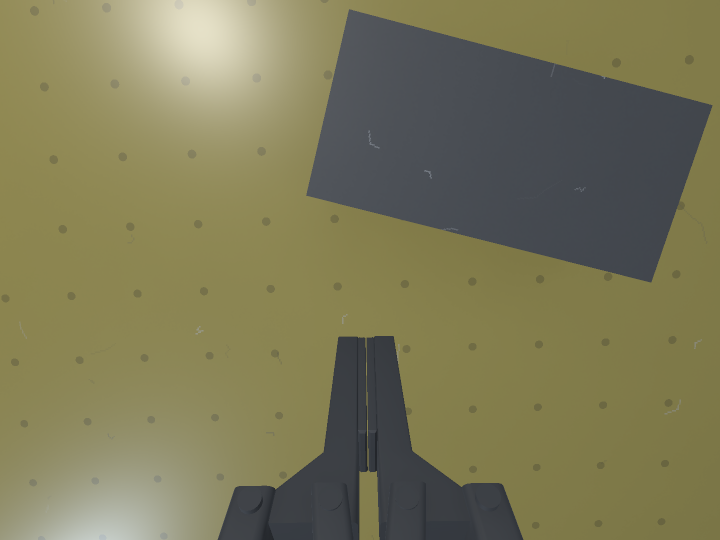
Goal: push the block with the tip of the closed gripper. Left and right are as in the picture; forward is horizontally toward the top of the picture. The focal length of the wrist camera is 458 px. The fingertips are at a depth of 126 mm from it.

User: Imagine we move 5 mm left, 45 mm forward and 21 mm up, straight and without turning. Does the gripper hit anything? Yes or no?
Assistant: No

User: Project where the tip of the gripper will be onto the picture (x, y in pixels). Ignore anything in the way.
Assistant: (346, 192)

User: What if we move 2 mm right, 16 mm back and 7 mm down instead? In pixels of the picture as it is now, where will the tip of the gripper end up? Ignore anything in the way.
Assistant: (374, 402)

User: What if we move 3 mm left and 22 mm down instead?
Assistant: (357, 335)

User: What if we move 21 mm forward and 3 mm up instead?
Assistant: (366, 284)
